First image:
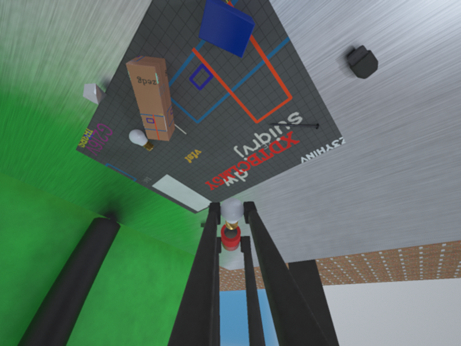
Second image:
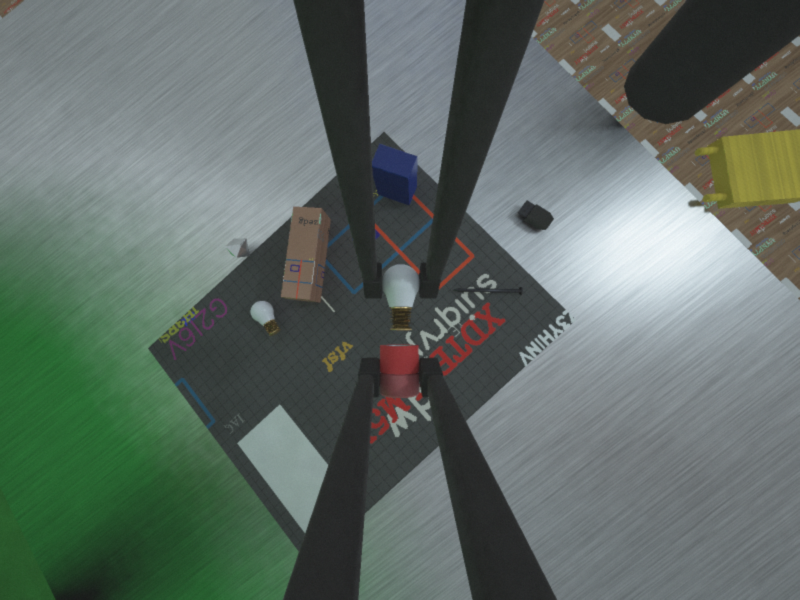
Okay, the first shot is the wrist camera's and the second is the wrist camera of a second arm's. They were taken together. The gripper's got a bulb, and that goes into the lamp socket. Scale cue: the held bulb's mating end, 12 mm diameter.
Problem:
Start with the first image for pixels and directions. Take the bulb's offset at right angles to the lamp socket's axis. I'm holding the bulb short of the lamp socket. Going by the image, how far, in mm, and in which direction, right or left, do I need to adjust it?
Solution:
1 mm, left

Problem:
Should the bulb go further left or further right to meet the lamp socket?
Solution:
left

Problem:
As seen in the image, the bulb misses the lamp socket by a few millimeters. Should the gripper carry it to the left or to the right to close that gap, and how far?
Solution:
To the left, 1 mm

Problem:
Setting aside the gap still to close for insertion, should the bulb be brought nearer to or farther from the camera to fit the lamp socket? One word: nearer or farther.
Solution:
nearer

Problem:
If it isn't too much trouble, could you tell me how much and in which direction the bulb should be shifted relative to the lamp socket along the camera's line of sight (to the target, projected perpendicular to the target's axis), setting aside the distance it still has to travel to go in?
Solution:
4 mm toward the camera
